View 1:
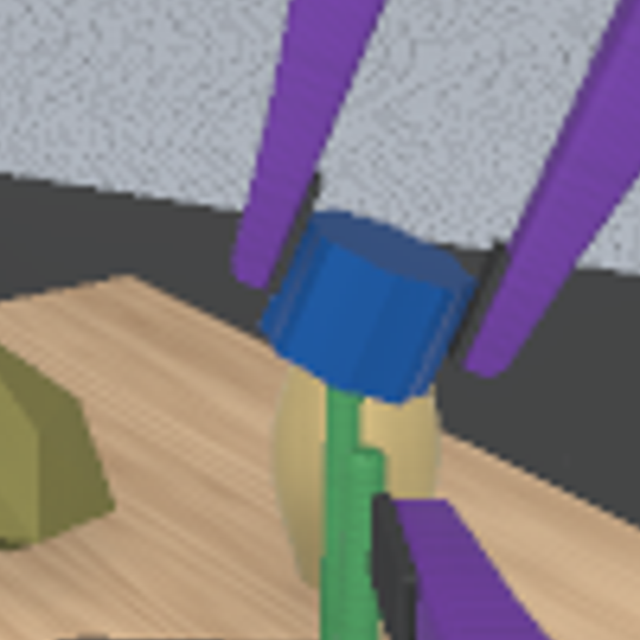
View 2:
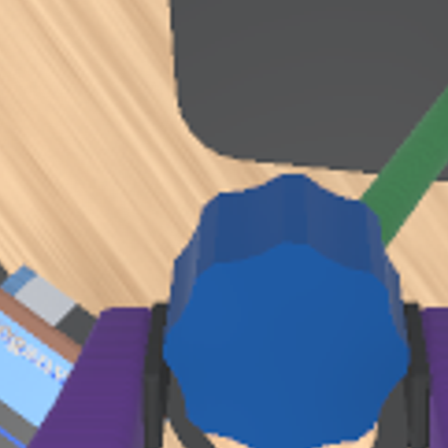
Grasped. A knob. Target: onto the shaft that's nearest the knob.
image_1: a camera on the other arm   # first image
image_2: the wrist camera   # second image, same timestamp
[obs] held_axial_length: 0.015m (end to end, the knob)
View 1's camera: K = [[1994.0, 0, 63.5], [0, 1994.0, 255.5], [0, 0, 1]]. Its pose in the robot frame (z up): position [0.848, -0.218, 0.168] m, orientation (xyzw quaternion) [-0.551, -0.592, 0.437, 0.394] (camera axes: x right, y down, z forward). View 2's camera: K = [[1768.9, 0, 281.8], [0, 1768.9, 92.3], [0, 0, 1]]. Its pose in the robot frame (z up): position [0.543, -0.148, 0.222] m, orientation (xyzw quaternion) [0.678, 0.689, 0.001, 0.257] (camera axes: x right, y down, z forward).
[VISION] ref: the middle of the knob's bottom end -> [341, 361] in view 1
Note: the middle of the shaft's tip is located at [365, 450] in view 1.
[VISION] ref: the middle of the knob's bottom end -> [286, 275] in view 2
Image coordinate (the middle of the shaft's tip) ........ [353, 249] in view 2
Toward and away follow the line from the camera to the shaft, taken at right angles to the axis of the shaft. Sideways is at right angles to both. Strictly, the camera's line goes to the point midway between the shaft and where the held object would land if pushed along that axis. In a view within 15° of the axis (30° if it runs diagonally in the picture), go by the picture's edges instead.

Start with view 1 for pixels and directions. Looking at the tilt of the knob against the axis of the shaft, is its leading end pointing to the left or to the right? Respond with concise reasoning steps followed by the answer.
Leading end at [341, 361]
10 mm back along its center line: [373, 288]
If it were straight, that would be at [343, 282]
The difference has a component of 29.9 px to the right
At about 8.47 px/mm, that's 29.9 / 8.47 = 3.5 mm
Its tail end leans asin(3.5 / 10) = 20° that way, so its leading end points to the left
Answer: Left
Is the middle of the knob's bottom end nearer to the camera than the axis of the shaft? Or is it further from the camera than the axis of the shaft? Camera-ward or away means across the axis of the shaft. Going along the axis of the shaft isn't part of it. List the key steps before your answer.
View 1: leading end at [341, 361], shaft at [365, 450]
View 2: leading end at [286, 275], shaft at [353, 249]
Let g be the gap along the axis, d the offset away from view 1's camera, and s the offset to the right in view 1
s ≈ -3.2 mm
In view 1 it looks 10.6 mm out along the axis: 0.92 g + 0.4 d = 10.6
In view 2 it looks 6.0 mm out along the axis: 0.53 g - 0.73 d - 0.43 s = 6.0
Solving: g = 10.9 mm, d = 1.5 mm
Answer: Further
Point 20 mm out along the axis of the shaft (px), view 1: [370, 294]
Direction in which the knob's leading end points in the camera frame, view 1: [-0.34, 0.89, 0.31]
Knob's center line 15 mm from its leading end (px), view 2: [286, 352]
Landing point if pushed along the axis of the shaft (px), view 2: [323, 228]
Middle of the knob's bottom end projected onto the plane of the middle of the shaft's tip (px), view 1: [338, 443]
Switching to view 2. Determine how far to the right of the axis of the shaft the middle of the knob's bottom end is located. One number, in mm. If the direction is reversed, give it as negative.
-3.6
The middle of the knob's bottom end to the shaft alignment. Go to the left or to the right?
Right
